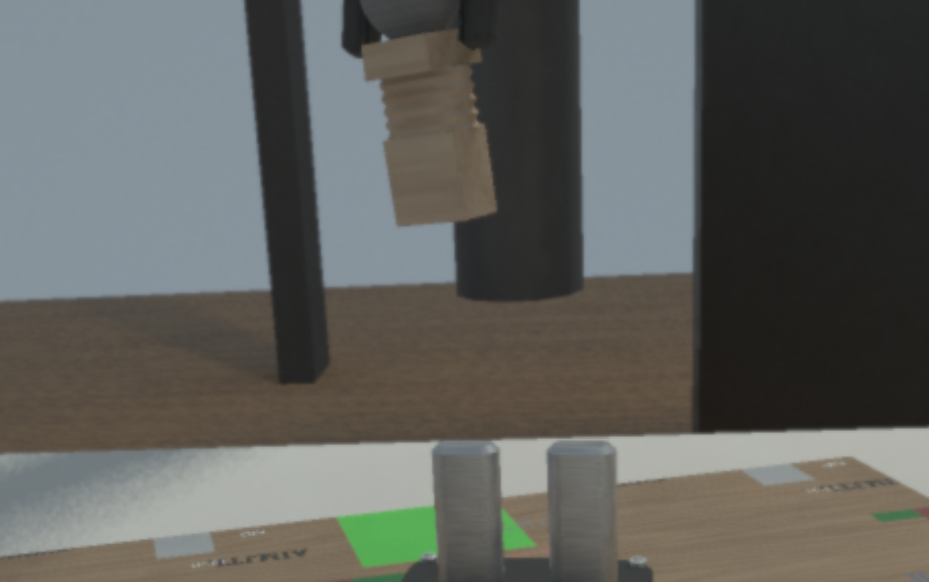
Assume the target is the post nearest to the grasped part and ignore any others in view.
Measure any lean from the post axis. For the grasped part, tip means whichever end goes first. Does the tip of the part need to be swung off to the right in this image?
No.
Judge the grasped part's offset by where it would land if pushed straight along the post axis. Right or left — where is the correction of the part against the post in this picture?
Right
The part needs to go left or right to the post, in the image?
Right
